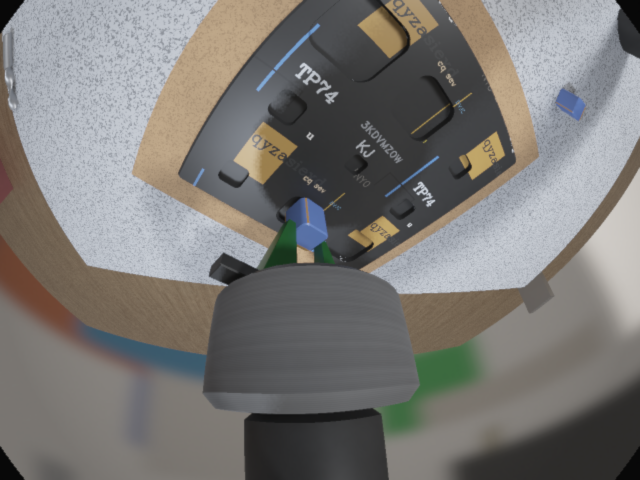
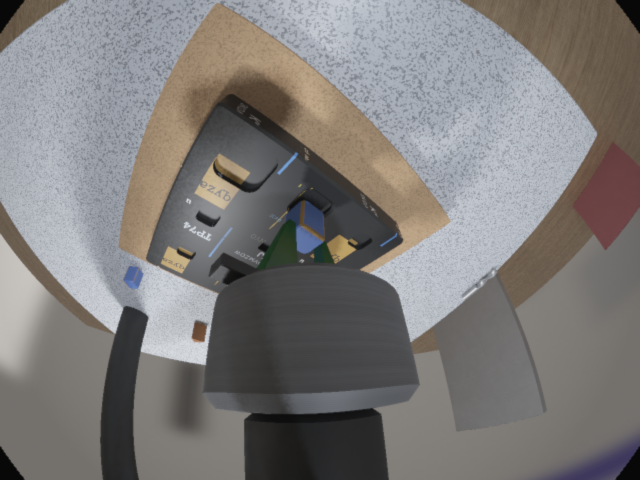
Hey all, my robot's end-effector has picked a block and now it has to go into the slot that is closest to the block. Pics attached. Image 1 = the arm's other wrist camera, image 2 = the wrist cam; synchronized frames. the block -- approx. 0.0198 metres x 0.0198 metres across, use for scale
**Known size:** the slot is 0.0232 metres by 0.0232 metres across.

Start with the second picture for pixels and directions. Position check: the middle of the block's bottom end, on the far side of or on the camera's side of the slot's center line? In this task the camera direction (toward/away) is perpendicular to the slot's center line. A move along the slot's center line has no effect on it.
Far side
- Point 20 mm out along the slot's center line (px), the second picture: (311, 230)
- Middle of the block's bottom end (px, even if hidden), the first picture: (304, 211)
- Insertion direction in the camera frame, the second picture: [-0.06, -0.74, 0.67]
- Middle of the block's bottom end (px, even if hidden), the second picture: (304, 215)
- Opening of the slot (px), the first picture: (299, 215)

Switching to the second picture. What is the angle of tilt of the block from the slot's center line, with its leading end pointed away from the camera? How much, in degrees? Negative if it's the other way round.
2

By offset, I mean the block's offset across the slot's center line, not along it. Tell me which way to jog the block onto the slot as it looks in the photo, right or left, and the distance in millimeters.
Right, 3.8 millimeters

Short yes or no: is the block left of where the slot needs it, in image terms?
Yes
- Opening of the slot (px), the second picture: (310, 208)
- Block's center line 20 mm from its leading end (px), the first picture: (306, 234)
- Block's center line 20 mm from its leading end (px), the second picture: (304, 236)
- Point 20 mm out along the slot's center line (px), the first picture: (299, 236)
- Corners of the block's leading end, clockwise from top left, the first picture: (284, 213), (303, 196), (324, 210), (305, 225)
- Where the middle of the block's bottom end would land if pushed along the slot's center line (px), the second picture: (304, 213)
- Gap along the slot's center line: 1.6 mm
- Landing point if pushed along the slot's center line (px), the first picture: (304, 210)

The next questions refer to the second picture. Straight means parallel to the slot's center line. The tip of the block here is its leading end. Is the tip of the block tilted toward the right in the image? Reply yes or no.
yes

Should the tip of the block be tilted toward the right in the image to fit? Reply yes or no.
no

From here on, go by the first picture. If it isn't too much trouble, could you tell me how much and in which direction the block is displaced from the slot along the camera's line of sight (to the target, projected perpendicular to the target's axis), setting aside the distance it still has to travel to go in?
4.4 mm toward the camera

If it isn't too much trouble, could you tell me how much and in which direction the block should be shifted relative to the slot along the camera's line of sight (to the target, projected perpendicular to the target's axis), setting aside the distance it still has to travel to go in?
4.4 mm away from the camera

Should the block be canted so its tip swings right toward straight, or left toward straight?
Right

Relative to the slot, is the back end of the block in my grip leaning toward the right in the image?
Yes
